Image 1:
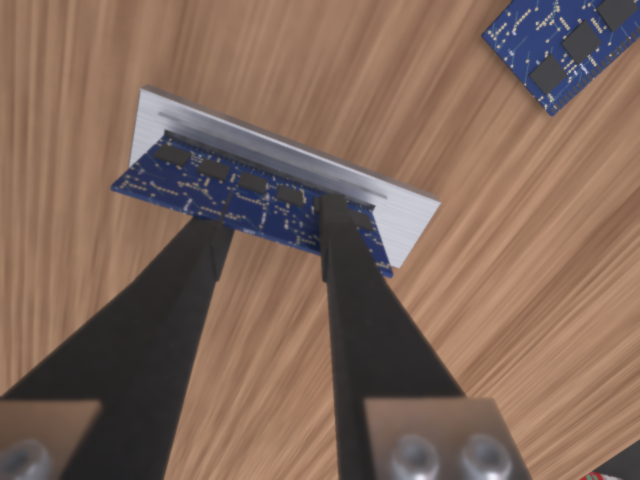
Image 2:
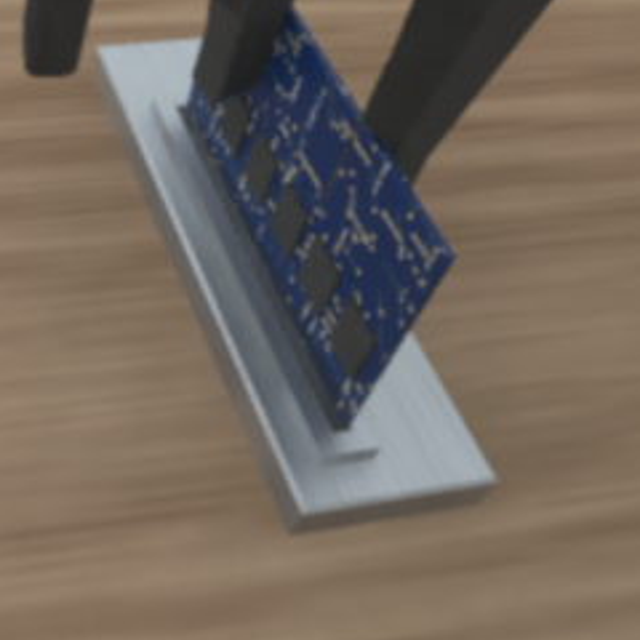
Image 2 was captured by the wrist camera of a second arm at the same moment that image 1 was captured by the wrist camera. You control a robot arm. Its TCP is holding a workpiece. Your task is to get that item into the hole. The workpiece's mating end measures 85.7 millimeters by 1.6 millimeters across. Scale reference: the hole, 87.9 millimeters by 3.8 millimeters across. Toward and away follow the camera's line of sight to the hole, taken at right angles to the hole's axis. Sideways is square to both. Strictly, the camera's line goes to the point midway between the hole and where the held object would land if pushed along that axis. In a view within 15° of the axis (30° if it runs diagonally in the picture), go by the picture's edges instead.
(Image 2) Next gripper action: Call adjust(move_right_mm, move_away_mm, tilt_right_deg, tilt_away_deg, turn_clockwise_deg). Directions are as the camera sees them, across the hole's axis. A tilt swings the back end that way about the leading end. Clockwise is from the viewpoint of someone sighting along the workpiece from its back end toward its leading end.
adjust(-0.7, 0.1, 0, 0, 0)
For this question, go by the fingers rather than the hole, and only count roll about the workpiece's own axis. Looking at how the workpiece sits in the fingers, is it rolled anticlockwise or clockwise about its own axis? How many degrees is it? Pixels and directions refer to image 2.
clockwise, 20°
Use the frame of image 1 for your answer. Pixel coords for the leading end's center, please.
(273, 175)
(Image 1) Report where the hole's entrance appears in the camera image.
(275, 174)
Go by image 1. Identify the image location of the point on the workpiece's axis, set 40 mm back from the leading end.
(265, 225)
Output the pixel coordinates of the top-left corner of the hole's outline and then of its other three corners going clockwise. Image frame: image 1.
(164, 129), (376, 205), (372, 213), (162, 138)
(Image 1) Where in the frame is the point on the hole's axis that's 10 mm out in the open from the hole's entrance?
(274, 184)
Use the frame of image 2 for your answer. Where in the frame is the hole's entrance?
(253, 248)
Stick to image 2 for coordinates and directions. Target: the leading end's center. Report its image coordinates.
(258, 246)
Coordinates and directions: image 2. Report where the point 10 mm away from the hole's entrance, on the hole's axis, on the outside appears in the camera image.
(267, 215)
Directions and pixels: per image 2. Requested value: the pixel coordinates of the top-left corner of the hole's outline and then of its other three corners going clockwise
(175, 105), (190, 104), (353, 430), (333, 433)
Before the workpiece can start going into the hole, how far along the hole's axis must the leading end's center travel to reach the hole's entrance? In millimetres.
1.1 mm
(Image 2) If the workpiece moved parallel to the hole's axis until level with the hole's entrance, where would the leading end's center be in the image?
(256, 250)
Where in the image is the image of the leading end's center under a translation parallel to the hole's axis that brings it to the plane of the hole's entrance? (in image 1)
(274, 174)
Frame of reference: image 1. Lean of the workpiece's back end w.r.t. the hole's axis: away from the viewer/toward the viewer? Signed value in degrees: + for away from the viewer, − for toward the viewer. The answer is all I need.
0
